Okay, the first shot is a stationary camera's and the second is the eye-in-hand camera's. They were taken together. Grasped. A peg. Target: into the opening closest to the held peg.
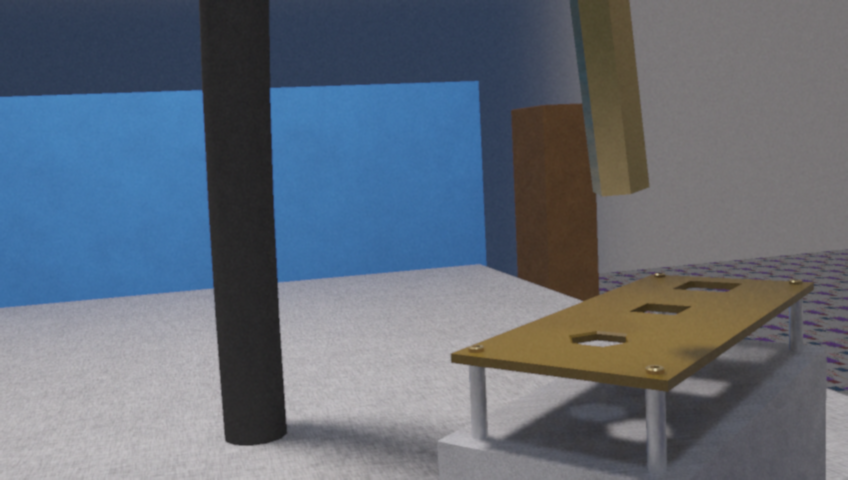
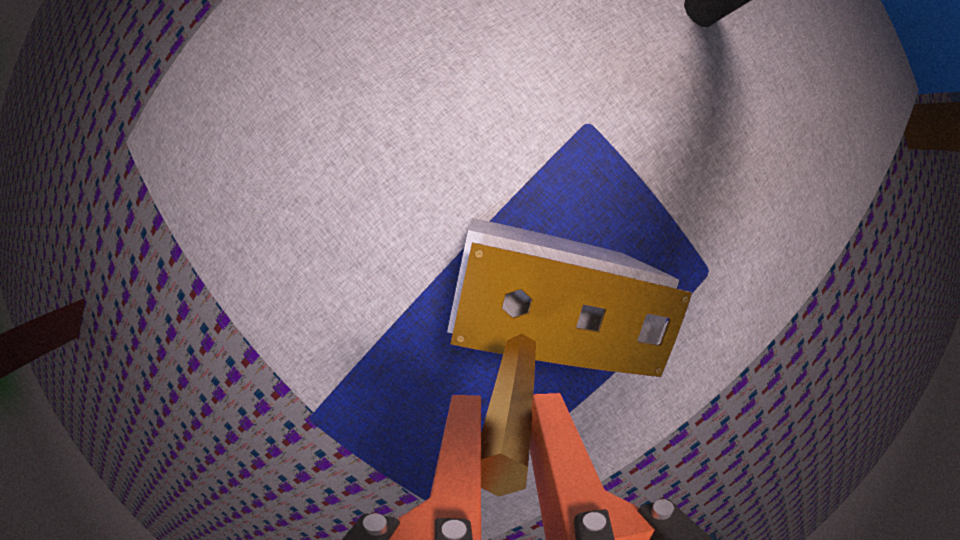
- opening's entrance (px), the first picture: [599, 338]
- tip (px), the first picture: [621, 189]
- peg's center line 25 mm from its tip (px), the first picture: [611, 104]
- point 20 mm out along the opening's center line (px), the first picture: [597, 273]
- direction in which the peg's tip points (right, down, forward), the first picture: [0.17, 0.95, 0.25]
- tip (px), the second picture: [521, 348]
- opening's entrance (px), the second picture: [517, 304]
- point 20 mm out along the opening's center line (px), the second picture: [520, 315]
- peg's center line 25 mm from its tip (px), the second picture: [517, 370]
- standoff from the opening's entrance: 0.0454 m
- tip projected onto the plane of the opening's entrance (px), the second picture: [513, 317]
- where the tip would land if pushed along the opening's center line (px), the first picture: [624, 341]
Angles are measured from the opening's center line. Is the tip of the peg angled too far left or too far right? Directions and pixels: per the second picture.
Too far right
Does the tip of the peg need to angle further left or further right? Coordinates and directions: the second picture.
Further left
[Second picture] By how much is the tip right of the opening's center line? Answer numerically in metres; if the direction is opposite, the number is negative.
-0.0046
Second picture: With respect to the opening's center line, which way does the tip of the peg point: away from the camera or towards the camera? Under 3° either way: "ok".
away
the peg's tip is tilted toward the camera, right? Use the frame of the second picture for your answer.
no
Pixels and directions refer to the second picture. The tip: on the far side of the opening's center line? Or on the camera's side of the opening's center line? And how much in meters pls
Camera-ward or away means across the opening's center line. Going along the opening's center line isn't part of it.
0.0071 m to the far side
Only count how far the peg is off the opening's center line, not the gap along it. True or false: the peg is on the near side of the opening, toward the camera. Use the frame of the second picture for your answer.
False
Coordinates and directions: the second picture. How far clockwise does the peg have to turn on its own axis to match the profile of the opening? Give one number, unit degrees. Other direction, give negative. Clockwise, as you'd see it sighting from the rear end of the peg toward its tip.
12
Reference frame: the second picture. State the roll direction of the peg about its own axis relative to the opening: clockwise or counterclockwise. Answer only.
counterclockwise
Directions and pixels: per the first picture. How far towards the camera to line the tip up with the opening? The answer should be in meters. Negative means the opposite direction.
-0.0040
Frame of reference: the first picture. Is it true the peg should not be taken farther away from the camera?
No
